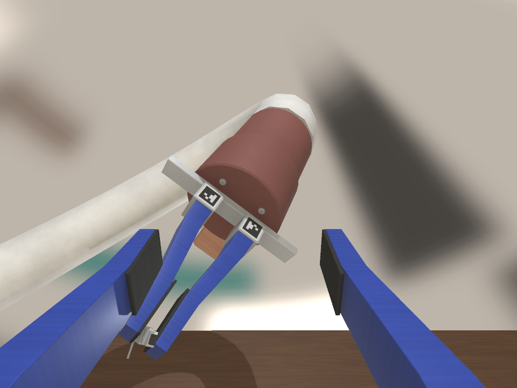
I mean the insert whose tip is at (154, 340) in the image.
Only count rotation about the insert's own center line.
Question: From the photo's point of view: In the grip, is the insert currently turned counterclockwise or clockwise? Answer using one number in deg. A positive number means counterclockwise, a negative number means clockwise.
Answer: 19
